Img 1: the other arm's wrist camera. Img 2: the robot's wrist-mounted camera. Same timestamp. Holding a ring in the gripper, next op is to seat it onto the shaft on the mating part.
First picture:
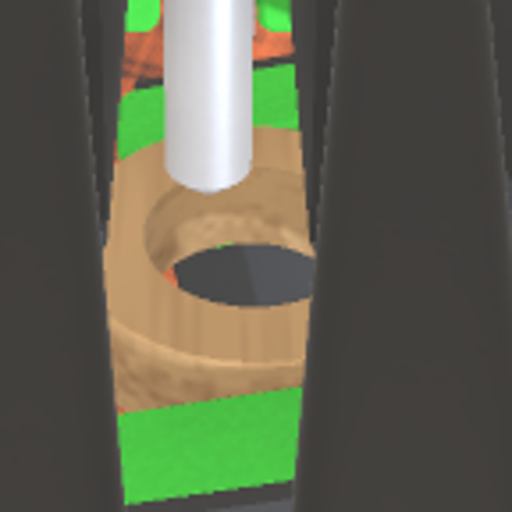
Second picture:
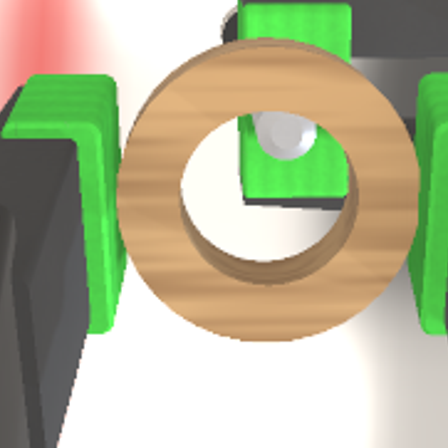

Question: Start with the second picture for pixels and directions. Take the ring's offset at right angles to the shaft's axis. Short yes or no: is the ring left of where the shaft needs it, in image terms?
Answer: Yes
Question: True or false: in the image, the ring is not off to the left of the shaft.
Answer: False
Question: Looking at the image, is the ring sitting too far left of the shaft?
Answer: Yes
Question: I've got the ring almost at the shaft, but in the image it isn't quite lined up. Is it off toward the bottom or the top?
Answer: bottom
